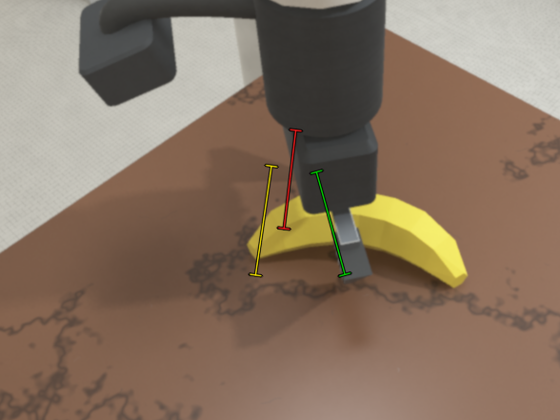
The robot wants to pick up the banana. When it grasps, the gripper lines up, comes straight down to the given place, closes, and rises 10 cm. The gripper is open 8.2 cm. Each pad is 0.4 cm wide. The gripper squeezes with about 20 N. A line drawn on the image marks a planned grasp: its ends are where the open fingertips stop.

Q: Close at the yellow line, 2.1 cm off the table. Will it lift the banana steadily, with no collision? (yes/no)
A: no
